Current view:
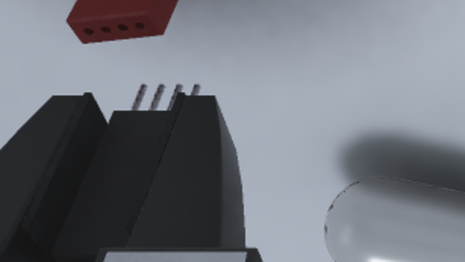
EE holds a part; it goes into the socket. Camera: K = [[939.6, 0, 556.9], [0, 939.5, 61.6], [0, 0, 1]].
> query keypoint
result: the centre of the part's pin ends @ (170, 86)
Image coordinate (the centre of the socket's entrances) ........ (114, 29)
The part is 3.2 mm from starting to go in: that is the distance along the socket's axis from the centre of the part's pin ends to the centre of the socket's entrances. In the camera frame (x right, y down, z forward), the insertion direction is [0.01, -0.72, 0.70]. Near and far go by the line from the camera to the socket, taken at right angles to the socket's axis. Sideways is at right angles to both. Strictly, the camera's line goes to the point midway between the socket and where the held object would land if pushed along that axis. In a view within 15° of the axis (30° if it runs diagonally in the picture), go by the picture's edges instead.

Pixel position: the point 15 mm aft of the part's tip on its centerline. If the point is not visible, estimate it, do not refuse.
(138, 169)
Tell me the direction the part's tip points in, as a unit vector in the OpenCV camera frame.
[0.00, -0.72, 0.70]
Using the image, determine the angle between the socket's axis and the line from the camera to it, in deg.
49 degrees
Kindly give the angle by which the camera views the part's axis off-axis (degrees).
51 degrees
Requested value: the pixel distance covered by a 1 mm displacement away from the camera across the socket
4.7
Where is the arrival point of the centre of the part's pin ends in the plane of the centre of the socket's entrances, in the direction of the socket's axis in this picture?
(177, 69)
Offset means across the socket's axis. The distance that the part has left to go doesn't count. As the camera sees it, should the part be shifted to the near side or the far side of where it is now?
the near side
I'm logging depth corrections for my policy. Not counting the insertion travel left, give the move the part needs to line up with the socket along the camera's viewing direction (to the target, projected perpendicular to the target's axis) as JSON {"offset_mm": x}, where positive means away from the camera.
{"offset_mm": -3.5}
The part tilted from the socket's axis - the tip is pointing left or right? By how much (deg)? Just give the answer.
0 degrees
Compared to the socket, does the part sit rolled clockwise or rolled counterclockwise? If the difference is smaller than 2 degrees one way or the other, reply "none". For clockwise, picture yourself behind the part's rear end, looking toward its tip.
clockwise
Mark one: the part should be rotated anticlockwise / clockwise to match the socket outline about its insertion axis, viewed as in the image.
anticlockwise
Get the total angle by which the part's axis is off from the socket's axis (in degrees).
0 degrees
